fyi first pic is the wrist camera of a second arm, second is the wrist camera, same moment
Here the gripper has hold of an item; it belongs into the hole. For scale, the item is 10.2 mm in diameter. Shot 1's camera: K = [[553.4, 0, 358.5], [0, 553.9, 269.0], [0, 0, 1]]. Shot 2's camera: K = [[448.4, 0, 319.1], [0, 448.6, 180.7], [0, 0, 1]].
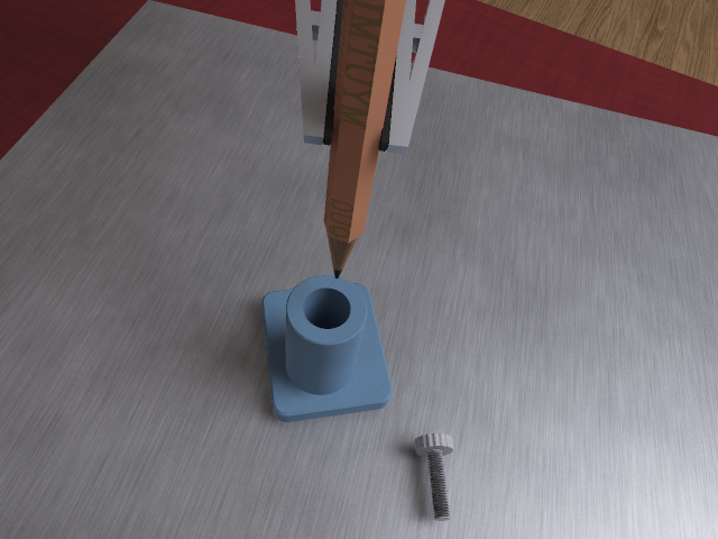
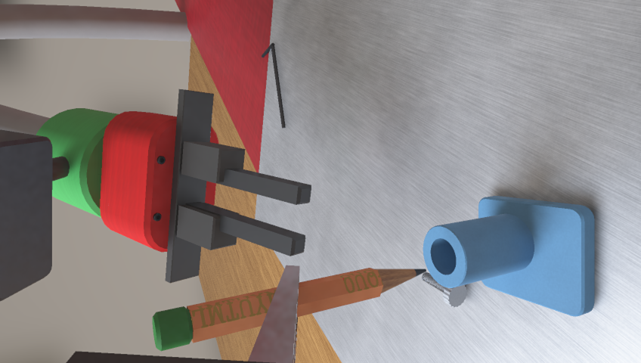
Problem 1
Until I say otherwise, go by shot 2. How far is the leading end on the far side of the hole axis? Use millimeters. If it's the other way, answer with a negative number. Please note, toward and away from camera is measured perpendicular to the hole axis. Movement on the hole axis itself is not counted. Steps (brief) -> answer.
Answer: Shot 2: leading end at [425, 270], hole at [442, 256]
Shot 1: leading end at [336, 277], hole at [327, 307]
Let g be the gap along the axis, d the offset away from shot 2's camera, and s the offset downward in shot 2
s ≈ 3.4 mm
In shot 2 it looks 7.2 mm out along the axis: 0.77 g + 0.64 d - 0.01 s = 7.2
In shot 1 it looks 8.7 mm out along the axis: 0.52 g - 0.69 d + 0.49 s = 8.7
Solving: g = 11.0 mm, d = -1.9 mm
Answer: -1.9
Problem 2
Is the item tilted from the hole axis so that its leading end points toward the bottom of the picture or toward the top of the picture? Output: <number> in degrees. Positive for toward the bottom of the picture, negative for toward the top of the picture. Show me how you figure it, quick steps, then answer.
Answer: Leading end at [425, 270]
50 mm back along its center line: [297, 299]
If it were straight, that would be at [297, 299]
The difference has a component of 0.0 px toward the top of the picture
At about 3.35 px/mm, that's 0.0 / 3.35 = 0.0 mm
Its tail end leans asin(0.0 / 50) = 0° that way
Answer: 0
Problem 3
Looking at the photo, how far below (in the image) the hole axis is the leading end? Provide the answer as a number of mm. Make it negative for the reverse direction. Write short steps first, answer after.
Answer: Leading end at [425, 270], hole at [442, 256]
Gap along the axis ≈ 10.9 mm
Pushed straight in, it lands at [448, 264]
Its miss has a component of 9.4 px toward the bottom of the picture
Scale that way ≈ 2.77 px/mm
Offset = 9.4 / 2.77 = 3.4 mm
Answer: 3.4
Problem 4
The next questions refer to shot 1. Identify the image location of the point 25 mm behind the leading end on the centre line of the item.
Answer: [344, 217]
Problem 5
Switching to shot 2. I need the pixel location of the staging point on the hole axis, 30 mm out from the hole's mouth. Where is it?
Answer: [376, 271]
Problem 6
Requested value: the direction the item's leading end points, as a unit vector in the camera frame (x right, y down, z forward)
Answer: [0.89, -0.09, 0.45]
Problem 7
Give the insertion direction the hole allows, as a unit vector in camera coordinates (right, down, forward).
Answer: [0.89, -0.09, 0.45]
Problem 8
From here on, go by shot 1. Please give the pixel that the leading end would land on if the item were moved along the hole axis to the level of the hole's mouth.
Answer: [333, 298]
